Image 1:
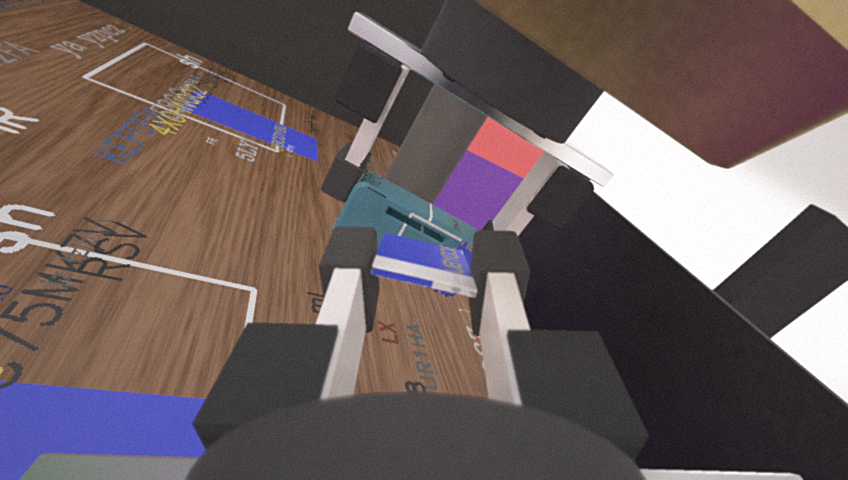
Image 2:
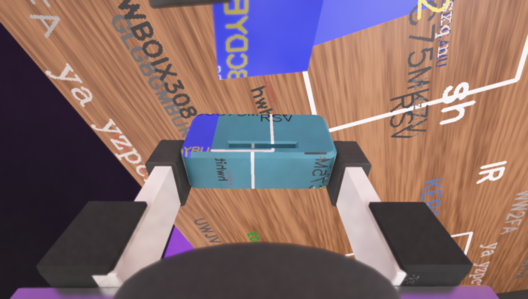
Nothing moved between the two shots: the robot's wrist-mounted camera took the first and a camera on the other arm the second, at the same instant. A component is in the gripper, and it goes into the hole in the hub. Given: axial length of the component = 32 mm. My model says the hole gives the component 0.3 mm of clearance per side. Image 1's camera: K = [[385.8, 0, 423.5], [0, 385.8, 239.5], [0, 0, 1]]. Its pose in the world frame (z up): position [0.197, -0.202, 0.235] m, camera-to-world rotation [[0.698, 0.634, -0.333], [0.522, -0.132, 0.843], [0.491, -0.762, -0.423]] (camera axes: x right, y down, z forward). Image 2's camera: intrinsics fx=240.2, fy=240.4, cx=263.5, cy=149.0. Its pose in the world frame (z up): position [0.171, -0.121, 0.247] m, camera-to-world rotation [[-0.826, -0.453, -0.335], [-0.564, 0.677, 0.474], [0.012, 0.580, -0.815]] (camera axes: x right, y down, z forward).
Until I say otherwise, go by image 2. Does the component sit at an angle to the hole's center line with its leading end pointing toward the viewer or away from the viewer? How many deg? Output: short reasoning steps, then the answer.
If it were straight, the component would be seen about 67° from end-on
It's seen about 59° from end-on
Its tail end leans 67 - 59 = 8° toward the viewer, so its leading end points away from the viewer
=> 8° away
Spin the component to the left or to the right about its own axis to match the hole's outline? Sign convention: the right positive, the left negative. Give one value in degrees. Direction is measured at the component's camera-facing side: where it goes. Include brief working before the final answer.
Across its leading end, its midline runs from [218, 77] to [305, 69]
Matched to the hole, that would run from [218, 70] to [308, 76]
So it's rolled about 16° to the right
=> -16
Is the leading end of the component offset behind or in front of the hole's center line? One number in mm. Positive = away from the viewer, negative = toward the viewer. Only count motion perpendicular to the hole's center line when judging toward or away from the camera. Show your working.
Image 2: leading end at [263, 73], hole at [262, 144]
Image 1: leading end at [422, 244], hole at [415, 226]
Let g be the gap along the axis, d the offset away from image 2's camera, and s the offset to the right in image 2
s ≈ 0.1 mm
In image 2 it looks 18.7 mm out along the axis: 0.77 g + 0.64 d = 18.7
In image 1 it looks 5.4 mm out along the axis: 0.35 g + 0.84 d - 0.41 s = 5.4
Solving: g = 28.9 mm, d = -5.6 mm
=> -5.6
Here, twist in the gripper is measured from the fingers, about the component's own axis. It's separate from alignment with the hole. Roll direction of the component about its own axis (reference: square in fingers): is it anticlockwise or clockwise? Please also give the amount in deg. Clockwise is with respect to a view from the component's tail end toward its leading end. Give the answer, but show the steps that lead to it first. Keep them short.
Across its leading end, its midline runs from [218, 77] to [305, 69]
Square in the fingers, that would run from [221, 83] to [301, 65]
So it's rolled about 12° clockwise
=> 12° clockwise
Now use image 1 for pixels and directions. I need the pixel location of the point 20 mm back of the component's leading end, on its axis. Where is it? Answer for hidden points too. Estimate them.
[423, 265]
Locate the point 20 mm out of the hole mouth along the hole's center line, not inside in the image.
[414, 247]
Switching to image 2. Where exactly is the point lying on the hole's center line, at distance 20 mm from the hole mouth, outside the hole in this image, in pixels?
[263, 94]
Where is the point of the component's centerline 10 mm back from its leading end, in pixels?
[267, 35]
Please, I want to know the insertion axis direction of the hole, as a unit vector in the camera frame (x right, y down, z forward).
[-0.02, 0.76, 0.65]
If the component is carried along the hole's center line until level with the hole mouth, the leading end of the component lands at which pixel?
[262, 155]
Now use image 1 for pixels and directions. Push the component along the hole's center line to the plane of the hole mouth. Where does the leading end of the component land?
[423, 213]
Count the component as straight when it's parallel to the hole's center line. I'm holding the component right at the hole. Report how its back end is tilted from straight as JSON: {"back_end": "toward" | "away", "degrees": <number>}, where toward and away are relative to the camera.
{"back_end": "toward", "degrees": 8}
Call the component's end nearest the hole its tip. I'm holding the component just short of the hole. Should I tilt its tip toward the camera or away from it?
Toward the camera.
